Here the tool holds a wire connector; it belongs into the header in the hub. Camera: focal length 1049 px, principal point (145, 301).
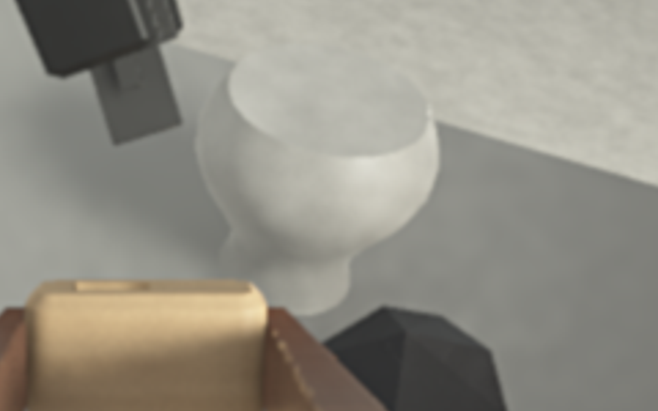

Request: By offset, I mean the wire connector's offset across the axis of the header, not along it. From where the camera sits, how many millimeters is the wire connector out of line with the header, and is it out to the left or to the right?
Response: 5.4 mm, to the right

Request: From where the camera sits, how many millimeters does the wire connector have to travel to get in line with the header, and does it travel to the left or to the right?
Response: 5.4 mm, to the left

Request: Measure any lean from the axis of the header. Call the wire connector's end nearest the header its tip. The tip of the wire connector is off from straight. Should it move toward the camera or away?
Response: away

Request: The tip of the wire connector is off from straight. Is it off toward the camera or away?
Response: toward

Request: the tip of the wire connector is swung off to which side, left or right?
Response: right

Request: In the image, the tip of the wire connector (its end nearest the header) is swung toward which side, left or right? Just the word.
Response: right

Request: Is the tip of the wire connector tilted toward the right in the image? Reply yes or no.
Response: yes
